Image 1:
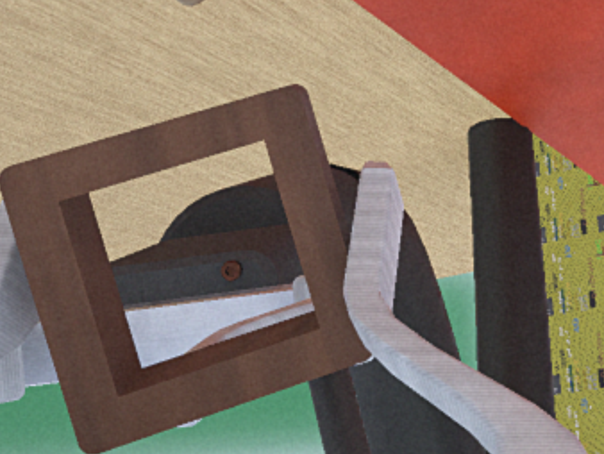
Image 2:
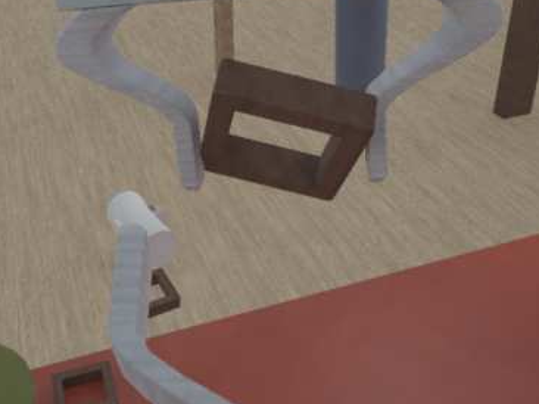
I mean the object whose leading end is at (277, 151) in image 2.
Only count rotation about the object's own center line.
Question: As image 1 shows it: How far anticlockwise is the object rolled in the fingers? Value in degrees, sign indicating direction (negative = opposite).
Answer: 16.7

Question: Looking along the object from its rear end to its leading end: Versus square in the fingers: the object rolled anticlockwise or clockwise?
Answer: anticlockwise

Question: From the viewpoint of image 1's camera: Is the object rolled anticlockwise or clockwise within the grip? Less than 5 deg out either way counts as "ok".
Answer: anticlockwise

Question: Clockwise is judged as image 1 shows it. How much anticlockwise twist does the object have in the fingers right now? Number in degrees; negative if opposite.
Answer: 16.7
